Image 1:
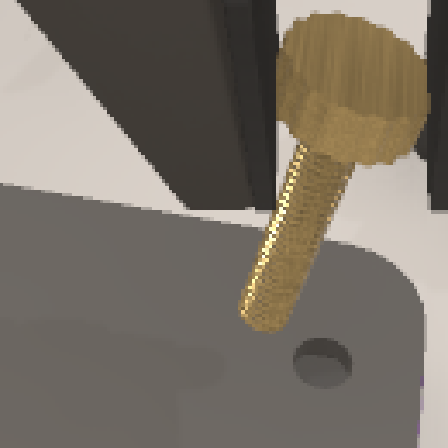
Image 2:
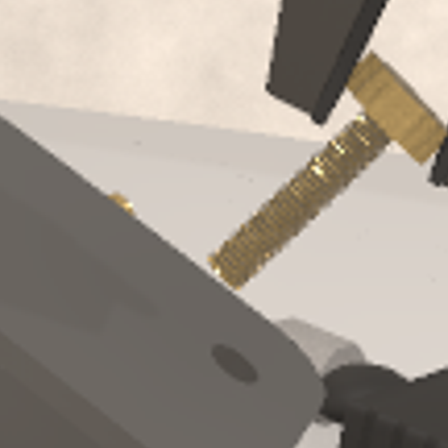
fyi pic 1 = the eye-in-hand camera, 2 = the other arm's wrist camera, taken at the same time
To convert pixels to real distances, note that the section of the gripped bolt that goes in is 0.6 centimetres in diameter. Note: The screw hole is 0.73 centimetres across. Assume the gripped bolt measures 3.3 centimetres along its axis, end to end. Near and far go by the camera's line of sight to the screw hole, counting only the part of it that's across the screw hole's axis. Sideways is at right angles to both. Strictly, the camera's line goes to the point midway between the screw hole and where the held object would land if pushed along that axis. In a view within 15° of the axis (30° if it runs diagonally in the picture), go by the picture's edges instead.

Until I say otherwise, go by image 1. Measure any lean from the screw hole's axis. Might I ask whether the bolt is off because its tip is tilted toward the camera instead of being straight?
Yes
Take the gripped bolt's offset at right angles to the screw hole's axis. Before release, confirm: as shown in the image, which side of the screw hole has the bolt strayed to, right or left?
Left
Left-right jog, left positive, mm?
-8.0 mm
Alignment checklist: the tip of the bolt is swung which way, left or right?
left
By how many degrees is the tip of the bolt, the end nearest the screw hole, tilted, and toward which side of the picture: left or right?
9.1° to the left
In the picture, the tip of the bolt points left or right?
left
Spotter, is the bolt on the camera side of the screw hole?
Yes
